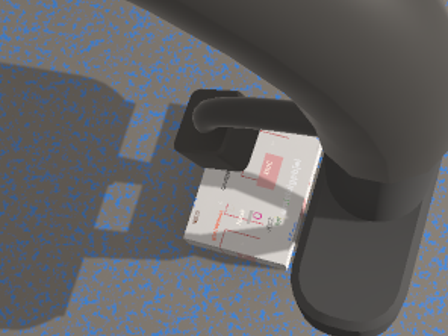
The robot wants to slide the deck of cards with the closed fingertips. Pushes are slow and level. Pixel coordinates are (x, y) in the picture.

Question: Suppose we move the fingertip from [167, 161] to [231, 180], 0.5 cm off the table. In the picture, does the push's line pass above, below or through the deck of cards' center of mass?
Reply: Through it

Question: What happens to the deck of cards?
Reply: It slides along with almost no turn.
